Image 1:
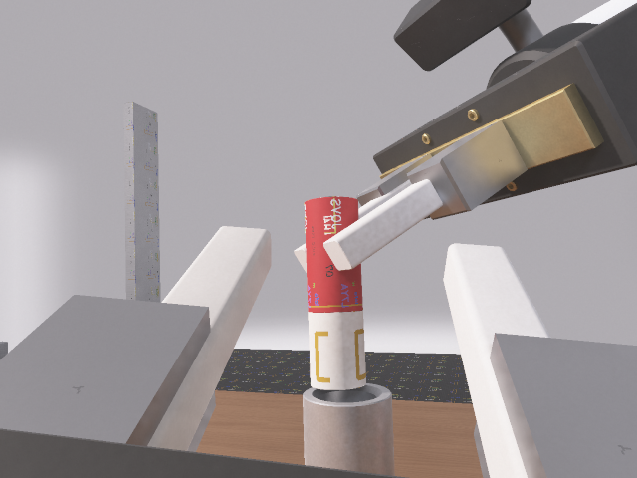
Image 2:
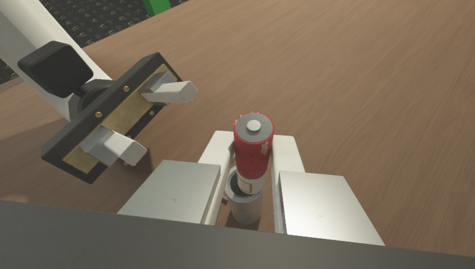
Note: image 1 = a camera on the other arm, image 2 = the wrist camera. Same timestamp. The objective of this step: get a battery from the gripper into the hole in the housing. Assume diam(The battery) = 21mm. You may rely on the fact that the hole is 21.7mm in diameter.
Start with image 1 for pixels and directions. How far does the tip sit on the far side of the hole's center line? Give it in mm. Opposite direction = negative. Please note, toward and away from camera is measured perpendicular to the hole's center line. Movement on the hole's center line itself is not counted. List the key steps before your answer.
Image 1: tip at (338, 385), hole at (346, 392)
Image 2: tip at (251, 181), hole at (243, 182)
Let g be the gap along the axis, d the offset away from image 1's camera, and s the offset to the right in image 1
s ≈ -3.0 mm
In image 1 it looks 2.8 mm out along the axis: 0.97 g + 0.25 d = 2.8
In image 2 it looks 6.1 mm across the axis (right is positive): 0.81 d - 0.59 s = 6.1
Solving: g = 1.5 mm, d = 5.3 mm
=> 5.3
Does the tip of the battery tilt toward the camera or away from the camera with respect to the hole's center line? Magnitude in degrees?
Toward, 3°
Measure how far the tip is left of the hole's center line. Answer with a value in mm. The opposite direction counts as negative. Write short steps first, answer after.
Tip at (338, 385), hole at (346, 392)
Gap along the axis ≈ 1.5 mm
Pushed straight in, it lands at (338, 389)
Its miss has a component of 8.2 px left
Scale that way ≈ 2.7 px/mm
Offset = 8.2 / 2.7 = 3.0 mm
=> 3.0
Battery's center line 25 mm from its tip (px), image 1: (335, 317)
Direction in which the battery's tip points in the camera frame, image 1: [0.04, 0.99, -0.10]
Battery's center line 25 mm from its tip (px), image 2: (251, 166)
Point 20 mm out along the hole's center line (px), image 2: (241, 170)
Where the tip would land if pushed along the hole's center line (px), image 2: (251, 182)
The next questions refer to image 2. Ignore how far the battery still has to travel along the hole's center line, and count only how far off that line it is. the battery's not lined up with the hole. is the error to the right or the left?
to the right
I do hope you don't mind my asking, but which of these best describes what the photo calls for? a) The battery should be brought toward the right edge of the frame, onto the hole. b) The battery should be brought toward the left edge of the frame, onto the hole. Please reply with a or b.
b
